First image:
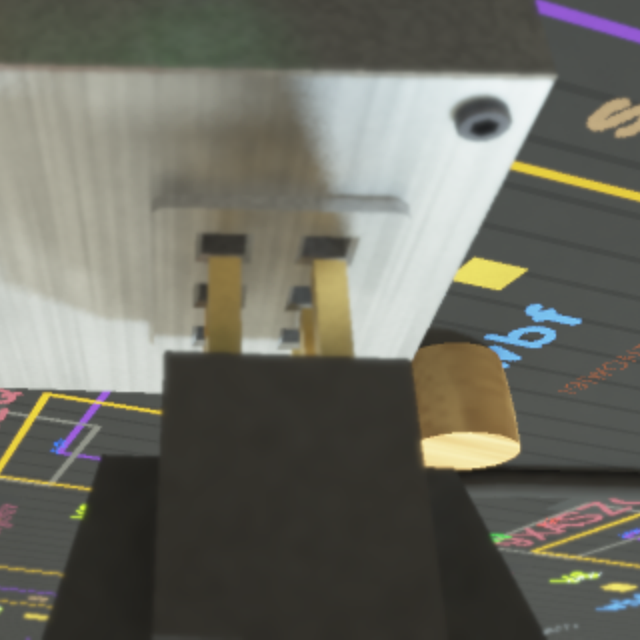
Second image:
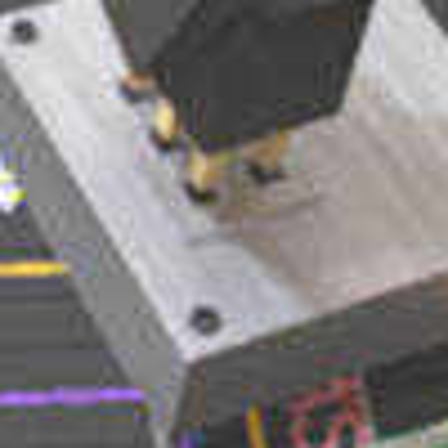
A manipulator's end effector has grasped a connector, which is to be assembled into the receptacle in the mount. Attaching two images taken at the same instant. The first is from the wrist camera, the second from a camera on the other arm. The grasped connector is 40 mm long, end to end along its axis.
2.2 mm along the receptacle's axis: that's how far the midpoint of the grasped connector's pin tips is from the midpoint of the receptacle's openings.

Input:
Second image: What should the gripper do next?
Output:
It's lined up and straight, so slide it straight in.
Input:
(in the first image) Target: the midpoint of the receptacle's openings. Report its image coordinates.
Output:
(266, 297)
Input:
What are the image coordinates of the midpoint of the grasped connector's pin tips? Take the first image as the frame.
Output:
(267, 313)
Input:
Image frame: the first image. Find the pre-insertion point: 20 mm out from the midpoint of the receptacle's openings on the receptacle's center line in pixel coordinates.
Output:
(272, 453)
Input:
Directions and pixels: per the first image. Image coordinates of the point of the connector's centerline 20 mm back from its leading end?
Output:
(272, 472)
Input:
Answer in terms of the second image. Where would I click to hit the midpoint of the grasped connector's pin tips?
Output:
(202, 119)
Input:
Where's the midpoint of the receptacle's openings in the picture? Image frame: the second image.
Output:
(200, 128)
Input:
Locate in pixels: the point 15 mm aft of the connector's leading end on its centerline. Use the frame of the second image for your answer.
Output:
(218, 51)
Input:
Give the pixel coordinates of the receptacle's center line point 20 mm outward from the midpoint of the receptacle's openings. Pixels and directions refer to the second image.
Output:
(221, 38)
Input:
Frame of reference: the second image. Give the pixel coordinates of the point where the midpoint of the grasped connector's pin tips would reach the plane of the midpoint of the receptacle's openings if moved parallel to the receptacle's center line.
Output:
(200, 128)
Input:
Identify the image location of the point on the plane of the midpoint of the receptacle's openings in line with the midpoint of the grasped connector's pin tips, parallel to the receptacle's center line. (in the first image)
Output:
(266, 297)
